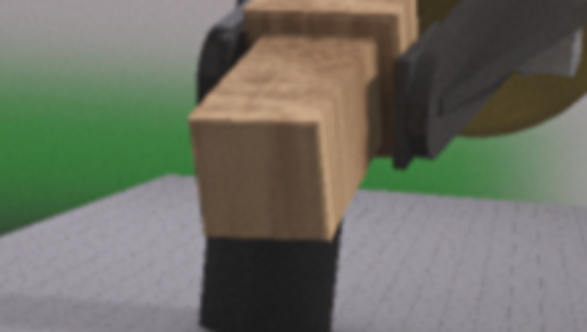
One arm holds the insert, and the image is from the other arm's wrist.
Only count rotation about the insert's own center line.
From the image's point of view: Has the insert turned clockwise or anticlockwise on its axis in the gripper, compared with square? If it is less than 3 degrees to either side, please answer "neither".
Anticlockwise
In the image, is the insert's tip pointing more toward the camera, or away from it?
Toward
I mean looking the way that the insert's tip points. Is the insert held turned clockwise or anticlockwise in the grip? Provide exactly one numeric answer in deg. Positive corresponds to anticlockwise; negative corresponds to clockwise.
-4
